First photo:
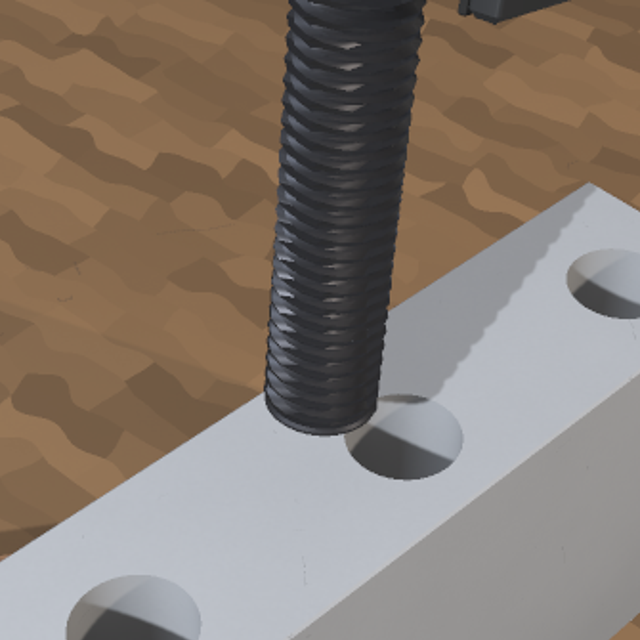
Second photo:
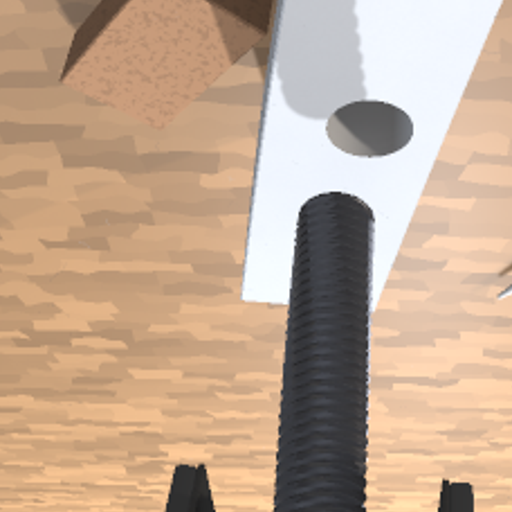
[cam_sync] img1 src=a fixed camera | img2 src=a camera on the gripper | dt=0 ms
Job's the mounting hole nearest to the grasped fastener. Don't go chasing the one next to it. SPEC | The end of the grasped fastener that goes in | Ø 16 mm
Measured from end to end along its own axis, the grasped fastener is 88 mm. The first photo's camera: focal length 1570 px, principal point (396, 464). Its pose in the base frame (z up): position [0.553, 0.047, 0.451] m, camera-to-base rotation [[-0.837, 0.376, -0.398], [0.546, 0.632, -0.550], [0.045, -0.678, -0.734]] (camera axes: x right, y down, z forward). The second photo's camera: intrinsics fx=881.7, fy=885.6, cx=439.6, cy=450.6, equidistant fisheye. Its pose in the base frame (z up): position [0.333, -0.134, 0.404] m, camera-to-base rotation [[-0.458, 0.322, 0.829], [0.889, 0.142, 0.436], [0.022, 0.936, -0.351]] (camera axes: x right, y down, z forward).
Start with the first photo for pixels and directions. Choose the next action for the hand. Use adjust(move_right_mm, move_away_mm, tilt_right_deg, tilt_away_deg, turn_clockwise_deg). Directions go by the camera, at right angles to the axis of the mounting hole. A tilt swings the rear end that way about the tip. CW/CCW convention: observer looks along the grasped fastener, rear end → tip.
adjust(12.1, 6.7, -3, -6, 0)
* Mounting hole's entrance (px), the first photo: (403, 435)
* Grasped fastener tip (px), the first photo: (320, 402)
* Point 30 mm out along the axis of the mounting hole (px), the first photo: (414, 280)
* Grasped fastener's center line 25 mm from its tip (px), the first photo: (334, 250)
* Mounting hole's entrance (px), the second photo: (369, 129)
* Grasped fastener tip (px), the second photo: (336, 216)
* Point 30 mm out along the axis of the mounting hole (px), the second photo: (366, 253)
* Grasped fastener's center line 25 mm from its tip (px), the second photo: (329, 314)
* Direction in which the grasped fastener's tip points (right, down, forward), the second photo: [-0.02, -0.89, 0.46]
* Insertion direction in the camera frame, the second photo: [-0.02, -0.94, 0.35]
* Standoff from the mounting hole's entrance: 13.0 mm
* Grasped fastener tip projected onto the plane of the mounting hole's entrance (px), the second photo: (338, 167)
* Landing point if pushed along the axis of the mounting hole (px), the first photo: (319, 466)
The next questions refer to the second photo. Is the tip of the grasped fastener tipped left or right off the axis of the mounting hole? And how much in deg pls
1° right
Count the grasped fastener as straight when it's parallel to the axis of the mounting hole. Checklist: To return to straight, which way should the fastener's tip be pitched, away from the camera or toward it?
The tip should be pitched 7° toward the camera.
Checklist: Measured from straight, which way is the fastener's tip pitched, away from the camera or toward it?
The tip is pitched 7° away from the camera.
